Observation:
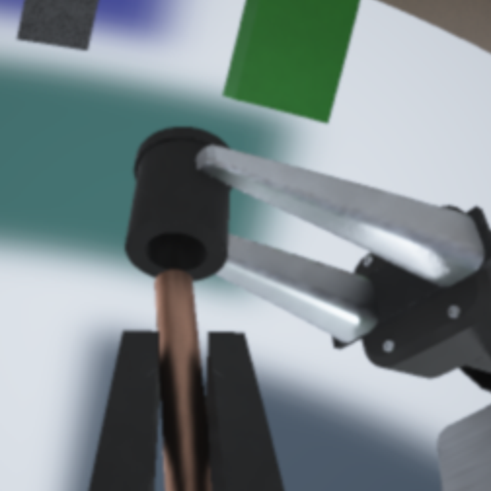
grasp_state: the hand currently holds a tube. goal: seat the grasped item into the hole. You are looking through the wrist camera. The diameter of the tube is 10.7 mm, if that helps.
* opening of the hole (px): (176, 252)
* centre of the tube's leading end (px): (173, 283)
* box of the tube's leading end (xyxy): [154, 269, 192, 295]
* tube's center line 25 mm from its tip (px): (179, 358)
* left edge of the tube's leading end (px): (154, 283)
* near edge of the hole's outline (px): (178, 232)
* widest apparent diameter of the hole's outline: 62 px
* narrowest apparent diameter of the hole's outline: 38 px
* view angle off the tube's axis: 48.5°
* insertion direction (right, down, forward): [0.09, -0.84, 0.53]
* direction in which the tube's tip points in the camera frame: [-0.05, -0.78, 0.63]
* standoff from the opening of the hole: 9.1 mm
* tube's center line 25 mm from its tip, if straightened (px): (164, 364)
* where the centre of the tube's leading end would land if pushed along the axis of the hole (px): (176, 257)
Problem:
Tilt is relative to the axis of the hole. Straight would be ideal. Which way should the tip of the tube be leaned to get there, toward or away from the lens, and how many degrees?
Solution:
Toward the lens, 6.9°
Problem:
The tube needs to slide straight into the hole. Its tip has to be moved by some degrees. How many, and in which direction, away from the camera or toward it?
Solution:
6.9 degrees, toward the camera.
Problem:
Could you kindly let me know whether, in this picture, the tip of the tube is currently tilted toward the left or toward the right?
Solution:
The tip is tilted toward the left.
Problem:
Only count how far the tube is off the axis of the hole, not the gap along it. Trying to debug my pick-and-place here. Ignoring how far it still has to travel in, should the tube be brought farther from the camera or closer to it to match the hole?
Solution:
Closer
